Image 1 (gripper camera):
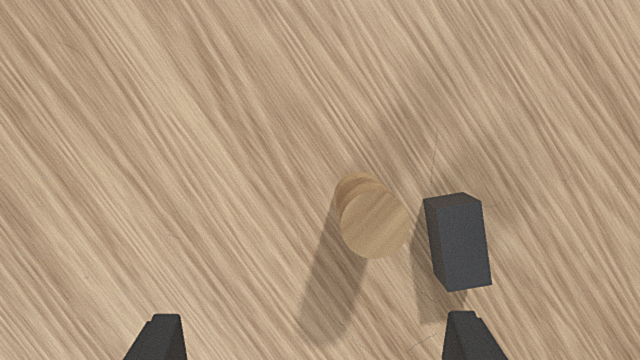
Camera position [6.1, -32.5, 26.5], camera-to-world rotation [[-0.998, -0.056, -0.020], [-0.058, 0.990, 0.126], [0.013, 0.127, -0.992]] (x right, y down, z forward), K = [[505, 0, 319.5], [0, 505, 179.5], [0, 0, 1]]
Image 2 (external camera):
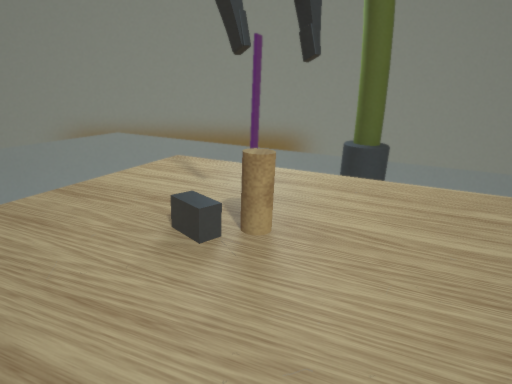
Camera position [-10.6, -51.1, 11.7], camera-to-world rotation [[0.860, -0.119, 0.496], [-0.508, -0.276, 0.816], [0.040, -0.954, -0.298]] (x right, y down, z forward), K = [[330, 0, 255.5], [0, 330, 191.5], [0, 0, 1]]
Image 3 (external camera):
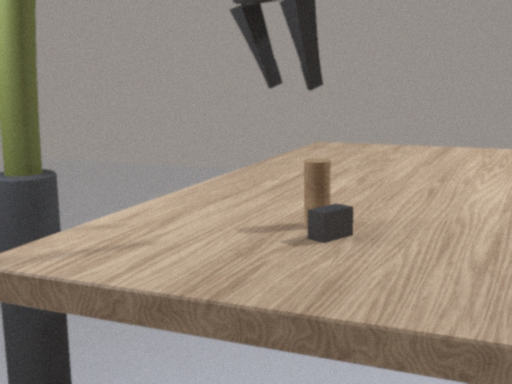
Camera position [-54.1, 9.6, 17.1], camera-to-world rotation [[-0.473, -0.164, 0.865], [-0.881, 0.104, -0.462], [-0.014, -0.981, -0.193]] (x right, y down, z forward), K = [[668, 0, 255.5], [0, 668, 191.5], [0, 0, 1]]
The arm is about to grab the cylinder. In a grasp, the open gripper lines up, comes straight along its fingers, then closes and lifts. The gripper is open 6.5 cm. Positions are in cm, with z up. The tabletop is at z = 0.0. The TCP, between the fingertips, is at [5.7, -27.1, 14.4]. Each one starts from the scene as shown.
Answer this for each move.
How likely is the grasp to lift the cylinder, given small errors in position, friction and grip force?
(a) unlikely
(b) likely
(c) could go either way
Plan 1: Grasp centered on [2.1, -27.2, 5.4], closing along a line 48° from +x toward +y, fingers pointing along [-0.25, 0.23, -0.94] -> c
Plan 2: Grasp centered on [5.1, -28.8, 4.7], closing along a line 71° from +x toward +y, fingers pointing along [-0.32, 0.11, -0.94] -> a
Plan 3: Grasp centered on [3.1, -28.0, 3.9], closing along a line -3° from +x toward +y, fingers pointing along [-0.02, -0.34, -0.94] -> b
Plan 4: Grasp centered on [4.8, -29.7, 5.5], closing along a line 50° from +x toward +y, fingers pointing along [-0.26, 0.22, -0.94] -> a
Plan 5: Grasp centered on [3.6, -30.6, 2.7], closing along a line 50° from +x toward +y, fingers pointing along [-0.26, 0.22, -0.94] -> a
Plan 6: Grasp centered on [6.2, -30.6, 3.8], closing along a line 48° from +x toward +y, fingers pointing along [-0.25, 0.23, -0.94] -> a
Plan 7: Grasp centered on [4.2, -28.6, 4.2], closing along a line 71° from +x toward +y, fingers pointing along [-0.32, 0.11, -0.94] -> b
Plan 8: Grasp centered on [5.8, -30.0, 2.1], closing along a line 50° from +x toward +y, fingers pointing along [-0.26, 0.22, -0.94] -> a
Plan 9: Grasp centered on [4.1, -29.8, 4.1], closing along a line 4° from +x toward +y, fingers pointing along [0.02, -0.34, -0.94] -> b
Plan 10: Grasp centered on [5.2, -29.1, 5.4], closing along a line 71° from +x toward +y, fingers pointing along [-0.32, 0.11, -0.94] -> a
